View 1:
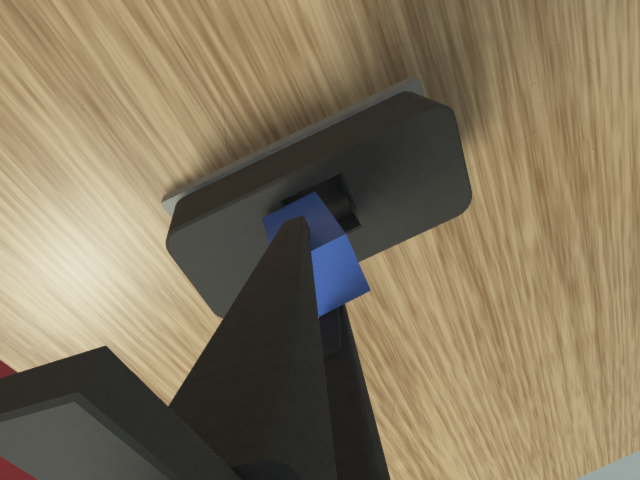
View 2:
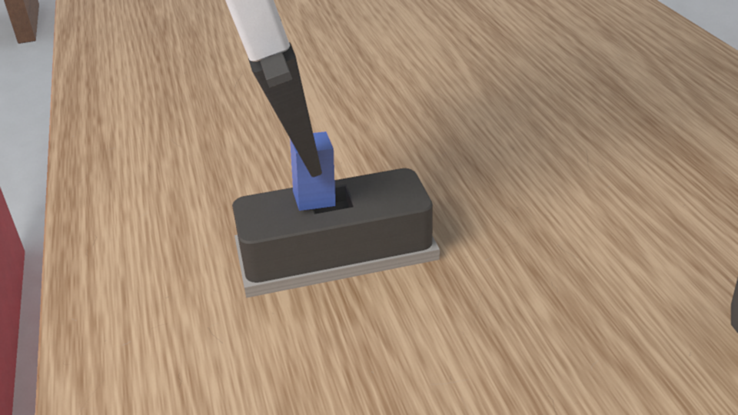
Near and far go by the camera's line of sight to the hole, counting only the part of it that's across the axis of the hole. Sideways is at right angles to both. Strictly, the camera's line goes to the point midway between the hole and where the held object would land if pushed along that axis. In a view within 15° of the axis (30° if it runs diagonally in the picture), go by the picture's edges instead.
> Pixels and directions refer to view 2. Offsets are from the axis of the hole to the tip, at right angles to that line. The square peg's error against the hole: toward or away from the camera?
Toward
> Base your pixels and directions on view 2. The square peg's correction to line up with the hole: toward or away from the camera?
Away
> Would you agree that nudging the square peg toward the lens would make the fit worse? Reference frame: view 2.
Yes
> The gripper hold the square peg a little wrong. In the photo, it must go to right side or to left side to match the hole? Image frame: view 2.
Right side
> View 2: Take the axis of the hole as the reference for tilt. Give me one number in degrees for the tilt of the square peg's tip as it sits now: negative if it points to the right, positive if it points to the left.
+3°
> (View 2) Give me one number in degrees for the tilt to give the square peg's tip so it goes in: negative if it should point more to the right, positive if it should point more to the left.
-3°
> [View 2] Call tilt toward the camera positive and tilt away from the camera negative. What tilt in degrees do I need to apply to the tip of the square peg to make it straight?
-3°
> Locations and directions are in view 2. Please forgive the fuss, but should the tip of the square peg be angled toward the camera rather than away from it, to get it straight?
No
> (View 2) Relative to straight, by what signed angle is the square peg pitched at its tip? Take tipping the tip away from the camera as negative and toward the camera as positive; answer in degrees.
+3°
